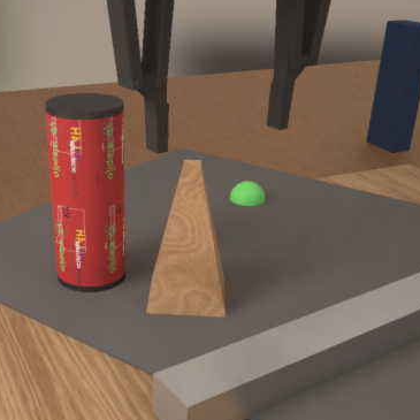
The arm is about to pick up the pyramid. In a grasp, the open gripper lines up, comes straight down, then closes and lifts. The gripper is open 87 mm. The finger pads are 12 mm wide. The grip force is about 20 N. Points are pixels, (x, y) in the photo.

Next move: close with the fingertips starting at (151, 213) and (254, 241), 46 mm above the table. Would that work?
No.
